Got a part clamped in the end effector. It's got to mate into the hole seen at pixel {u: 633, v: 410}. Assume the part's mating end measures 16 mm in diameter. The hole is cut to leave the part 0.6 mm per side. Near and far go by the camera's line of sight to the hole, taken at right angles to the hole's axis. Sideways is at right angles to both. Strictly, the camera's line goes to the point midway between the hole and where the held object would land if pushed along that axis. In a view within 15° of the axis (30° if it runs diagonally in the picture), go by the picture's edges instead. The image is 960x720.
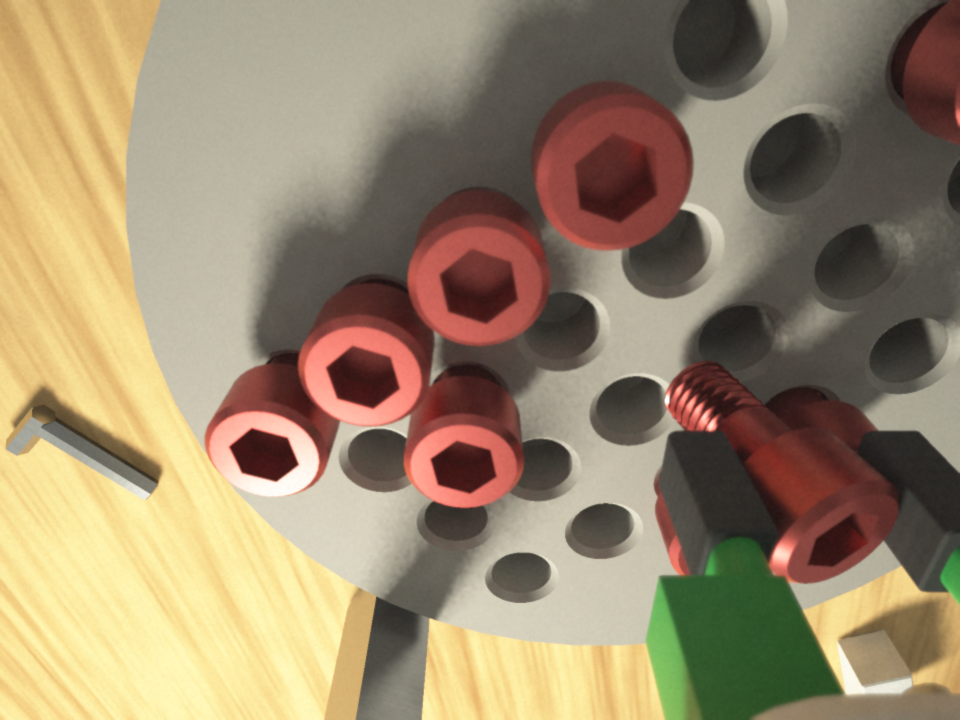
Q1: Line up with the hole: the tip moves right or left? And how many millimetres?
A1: Left, 14.6 mm
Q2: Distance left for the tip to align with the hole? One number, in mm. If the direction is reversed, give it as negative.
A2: 14.6
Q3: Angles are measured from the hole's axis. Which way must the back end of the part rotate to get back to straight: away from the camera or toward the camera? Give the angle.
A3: Toward the camera, 11°
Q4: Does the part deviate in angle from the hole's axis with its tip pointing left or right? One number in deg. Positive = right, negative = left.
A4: -14
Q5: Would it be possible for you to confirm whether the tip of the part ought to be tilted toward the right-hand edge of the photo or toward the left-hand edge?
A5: It ought to be tilted toward the right-hand edge.
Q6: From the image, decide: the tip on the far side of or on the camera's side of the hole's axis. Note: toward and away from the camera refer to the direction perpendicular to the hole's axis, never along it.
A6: Camera's side
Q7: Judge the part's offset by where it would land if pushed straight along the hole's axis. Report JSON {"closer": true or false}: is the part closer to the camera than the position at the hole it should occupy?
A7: {"closer": true}
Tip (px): (694, 388)
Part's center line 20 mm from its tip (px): (749, 444)
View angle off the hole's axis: 37°
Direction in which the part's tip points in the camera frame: [-0.29, -0.54, 0.79]
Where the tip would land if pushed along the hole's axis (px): (689, 378)
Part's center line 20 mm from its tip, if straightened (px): (722, 443)
